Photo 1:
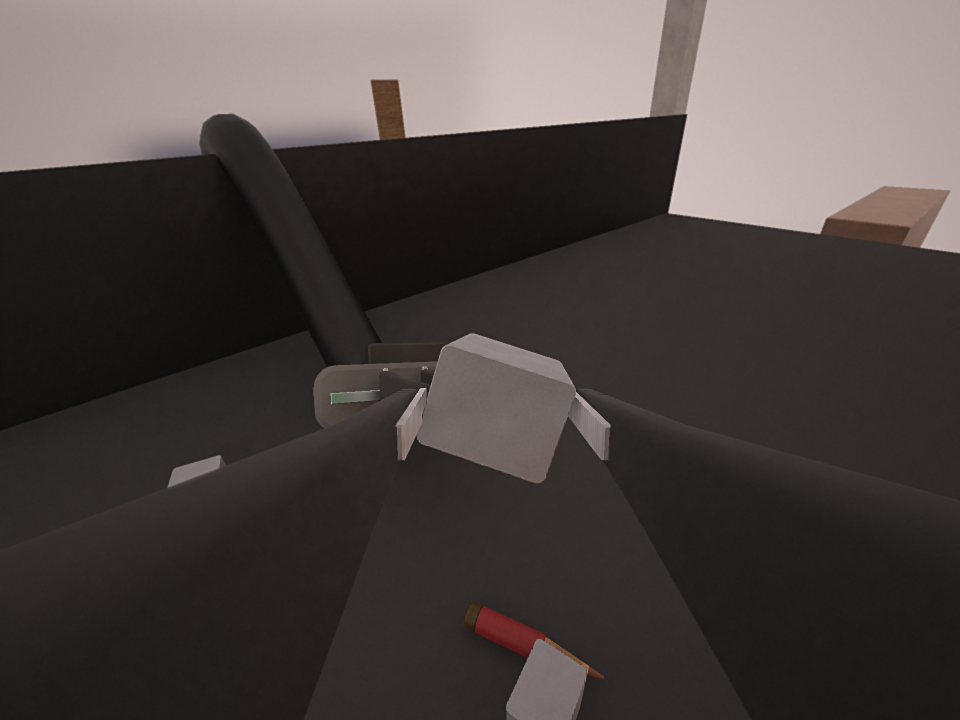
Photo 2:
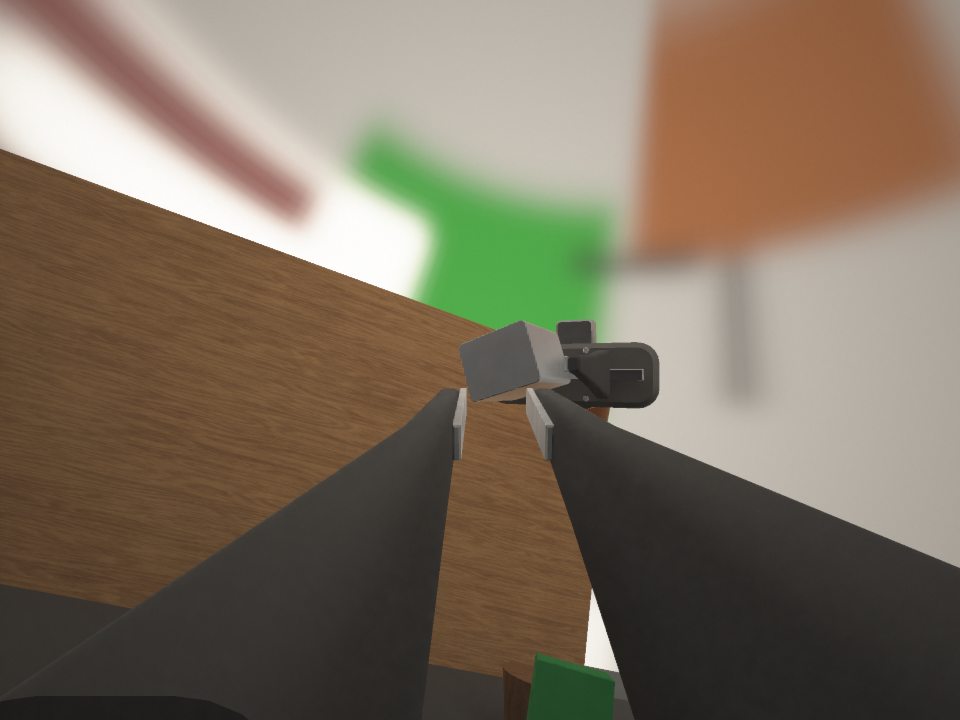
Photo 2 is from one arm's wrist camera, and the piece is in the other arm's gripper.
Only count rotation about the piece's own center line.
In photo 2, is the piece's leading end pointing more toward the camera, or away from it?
toward
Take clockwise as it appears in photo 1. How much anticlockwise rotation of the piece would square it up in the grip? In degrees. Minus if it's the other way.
17
